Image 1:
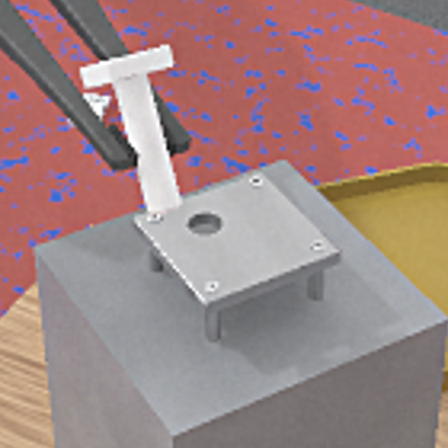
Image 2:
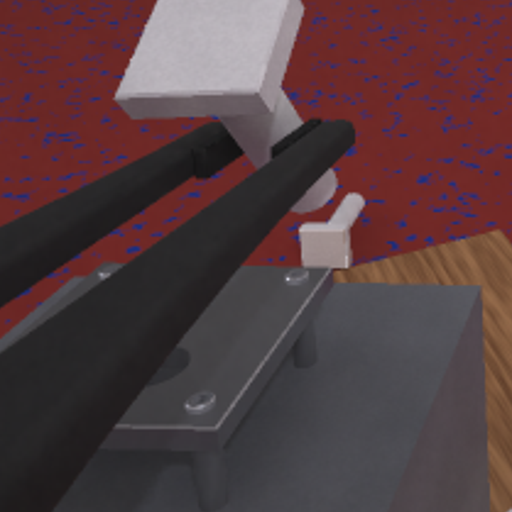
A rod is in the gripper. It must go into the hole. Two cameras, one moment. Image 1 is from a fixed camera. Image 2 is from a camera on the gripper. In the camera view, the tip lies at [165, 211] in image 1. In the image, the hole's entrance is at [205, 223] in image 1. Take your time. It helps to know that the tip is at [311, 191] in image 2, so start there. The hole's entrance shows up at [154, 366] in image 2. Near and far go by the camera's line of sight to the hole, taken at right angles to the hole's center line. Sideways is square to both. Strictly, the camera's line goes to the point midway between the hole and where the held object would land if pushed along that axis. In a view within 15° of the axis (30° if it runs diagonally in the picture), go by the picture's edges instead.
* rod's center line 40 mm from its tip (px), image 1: [132, 87]
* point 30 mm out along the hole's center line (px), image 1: [203, 151]
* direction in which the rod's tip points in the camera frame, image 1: [0.26, 0.96, 0.06]
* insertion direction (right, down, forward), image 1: [0.00, 0.82, 0.57]
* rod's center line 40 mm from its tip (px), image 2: [231, 74]
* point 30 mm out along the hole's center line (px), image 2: [132, 223]
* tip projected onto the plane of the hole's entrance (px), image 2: [322, 310]
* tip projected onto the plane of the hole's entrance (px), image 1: [168, 278]
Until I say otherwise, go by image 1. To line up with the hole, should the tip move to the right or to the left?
right
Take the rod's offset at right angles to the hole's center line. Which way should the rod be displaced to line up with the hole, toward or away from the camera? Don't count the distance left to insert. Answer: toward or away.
away
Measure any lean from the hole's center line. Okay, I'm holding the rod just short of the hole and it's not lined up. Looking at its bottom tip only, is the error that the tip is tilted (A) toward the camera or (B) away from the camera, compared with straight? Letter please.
A
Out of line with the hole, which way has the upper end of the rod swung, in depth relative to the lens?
Away from the lens
